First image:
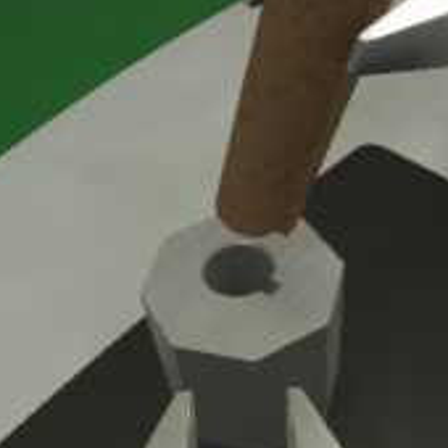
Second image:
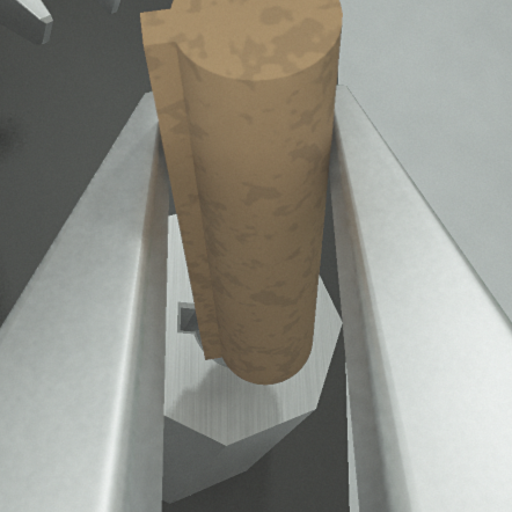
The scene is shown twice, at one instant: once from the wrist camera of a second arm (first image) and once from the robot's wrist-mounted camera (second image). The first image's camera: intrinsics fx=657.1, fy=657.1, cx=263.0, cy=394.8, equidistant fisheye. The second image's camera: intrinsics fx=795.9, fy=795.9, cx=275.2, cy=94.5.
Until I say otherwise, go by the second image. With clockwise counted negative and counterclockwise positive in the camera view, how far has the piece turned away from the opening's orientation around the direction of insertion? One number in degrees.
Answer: +7.7°
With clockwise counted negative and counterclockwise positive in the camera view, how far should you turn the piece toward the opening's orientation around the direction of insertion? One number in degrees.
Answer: -7.7°
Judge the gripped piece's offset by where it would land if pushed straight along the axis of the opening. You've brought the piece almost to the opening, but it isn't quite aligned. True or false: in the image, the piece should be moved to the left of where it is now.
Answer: True
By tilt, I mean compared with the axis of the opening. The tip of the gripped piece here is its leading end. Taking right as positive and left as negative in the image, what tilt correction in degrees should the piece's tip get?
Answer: -18.4°
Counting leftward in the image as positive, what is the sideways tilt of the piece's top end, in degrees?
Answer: 18.4°
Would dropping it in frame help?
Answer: No
